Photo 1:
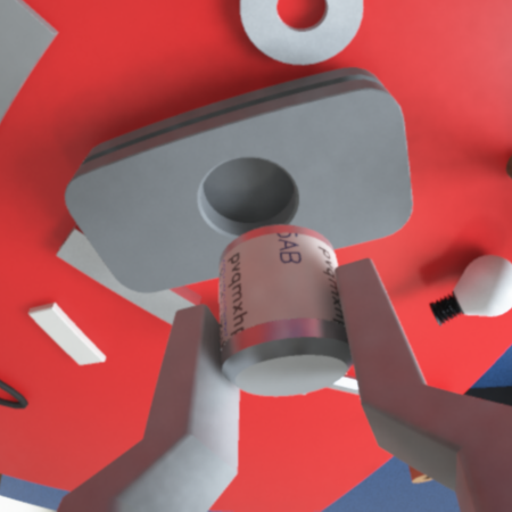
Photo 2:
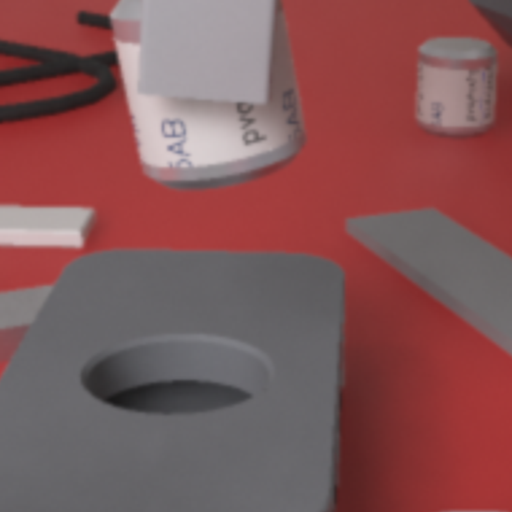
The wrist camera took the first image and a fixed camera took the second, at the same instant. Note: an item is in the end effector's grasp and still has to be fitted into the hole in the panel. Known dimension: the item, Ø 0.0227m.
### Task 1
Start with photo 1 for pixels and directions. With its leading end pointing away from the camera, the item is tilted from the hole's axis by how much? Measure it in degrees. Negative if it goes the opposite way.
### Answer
-10.1
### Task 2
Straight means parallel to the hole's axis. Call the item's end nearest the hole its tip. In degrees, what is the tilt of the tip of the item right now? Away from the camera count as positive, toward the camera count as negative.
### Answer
-10.1°
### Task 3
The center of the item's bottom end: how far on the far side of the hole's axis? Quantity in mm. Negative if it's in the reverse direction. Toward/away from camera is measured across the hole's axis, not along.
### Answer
-10.7
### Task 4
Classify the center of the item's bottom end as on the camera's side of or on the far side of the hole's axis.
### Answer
camera's side
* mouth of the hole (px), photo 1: (248, 201)
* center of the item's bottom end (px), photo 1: (276, 256)
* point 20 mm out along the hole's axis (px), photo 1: (247, 248)
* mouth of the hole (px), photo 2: (178, 371)
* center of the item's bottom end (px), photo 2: (228, 167)
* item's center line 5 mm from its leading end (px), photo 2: (221, 132)
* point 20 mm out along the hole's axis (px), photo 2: (176, 245)
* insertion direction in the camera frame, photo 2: [-0.02, 0.96, 0.26]
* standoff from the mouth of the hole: 34.8 mm
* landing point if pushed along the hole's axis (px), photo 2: (228, 399)
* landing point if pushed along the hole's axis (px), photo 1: (271, 168)
